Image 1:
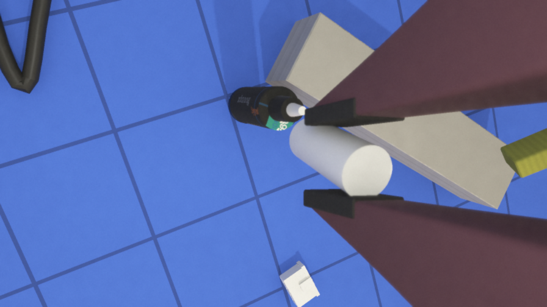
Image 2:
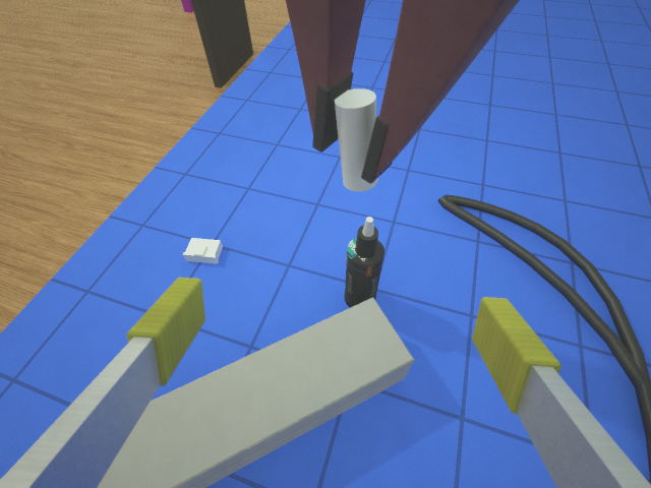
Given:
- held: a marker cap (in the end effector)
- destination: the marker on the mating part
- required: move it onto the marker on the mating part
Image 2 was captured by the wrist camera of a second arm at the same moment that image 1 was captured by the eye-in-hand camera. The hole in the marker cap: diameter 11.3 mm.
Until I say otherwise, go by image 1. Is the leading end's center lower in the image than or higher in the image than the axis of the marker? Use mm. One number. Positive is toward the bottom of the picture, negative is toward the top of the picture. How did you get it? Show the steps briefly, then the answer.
Leading end at [309, 138], marker at [302, 110]
Gap along the axis ≈ 15.0 mm
Pushed straight on, it lands at [291, 134]
Its miss has a component of 25.1 px toward the bottom of the picture
Scale that way ≈ 2.79 px/mm
Offset = 25.1 / 2.79 = 9.0 mm
So: +9.0
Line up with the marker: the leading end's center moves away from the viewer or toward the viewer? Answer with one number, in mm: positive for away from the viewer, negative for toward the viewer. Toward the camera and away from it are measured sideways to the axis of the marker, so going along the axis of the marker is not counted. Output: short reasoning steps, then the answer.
Image 1: leading end at [309, 138], marker at [302, 110]
Image 2: leading end at [360, 181], marker at [369, 219]
Let g be the gap along the axis, d the offset away from image 1's camera, and s the offset downward in image 1
s ≈ 9.0 mm
In image 1 it looks 3.2 mm out along the axis: 0.41 g + 0.91 d - 0.06 s = 3.2
In image 2 it looks 15.4 mm out along the axis: 0.66 g - 0.61 d + 0.43 s = 15.4
Solving: g = 15.0 mm, d = -2.7 mm
So: +2.7
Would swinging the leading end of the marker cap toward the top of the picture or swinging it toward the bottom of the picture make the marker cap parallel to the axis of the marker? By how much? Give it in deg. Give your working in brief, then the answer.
Leading end at [309, 138]
30 mm back along its center line: [355, 165]
If it were straight, that would be at [358, 150]
The difference has a component of 15.9 px toward the bottom of the picture
At about 3.81 px/mm, that's 15.9 / 3.81 = 4.2 mm
Its rear end leans asin(4.2 / 30) = 8° that way, so its leading end points toward the top of the picture
So: 8 deg down
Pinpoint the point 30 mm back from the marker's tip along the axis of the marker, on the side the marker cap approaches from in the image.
[344, 114]
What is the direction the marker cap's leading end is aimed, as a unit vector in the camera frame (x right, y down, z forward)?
[-0.33, -0.27, 0.90]
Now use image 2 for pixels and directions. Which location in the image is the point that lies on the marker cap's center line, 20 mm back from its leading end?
[357, 138]
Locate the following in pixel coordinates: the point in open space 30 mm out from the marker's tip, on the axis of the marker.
[376, 166]
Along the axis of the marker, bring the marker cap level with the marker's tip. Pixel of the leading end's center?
[358, 205]
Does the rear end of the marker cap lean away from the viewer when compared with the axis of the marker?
yes
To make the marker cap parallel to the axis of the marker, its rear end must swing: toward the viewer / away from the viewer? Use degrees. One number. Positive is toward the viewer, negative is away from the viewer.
+4
